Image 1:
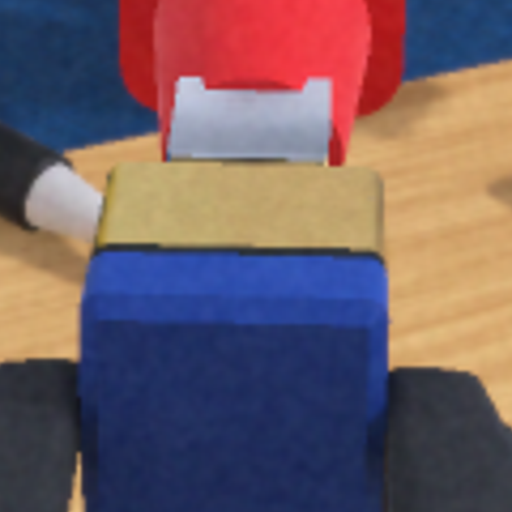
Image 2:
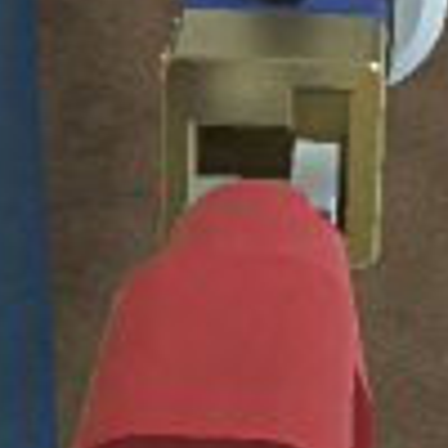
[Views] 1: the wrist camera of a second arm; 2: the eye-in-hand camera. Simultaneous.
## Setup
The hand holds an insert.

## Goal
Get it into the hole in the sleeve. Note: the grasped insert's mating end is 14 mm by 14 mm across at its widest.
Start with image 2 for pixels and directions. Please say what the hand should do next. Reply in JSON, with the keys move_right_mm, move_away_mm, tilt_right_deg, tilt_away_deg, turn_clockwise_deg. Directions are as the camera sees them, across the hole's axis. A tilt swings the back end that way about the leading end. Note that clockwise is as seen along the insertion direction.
{"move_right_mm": 0.0, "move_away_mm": -0.2, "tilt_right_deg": 0, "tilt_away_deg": 0, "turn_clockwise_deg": 0}
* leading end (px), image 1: (247, 227)
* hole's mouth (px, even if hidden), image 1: (244, 284)
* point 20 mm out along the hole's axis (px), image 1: (252, 179)
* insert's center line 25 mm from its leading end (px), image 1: (256, 111)
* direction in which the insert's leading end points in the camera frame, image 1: [0.00, 0.38, -0.93]
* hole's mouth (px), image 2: (270, 163)
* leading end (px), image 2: (264, 204)
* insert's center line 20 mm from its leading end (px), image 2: (251, 292)
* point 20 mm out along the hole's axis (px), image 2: (258, 243)
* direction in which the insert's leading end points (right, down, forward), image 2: [0.03, -0.37, 0.93]
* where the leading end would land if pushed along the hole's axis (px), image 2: (270, 164)
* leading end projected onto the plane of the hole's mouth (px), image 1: (242, 284)
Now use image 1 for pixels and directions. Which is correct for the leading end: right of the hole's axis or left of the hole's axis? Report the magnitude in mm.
0.2 mm left
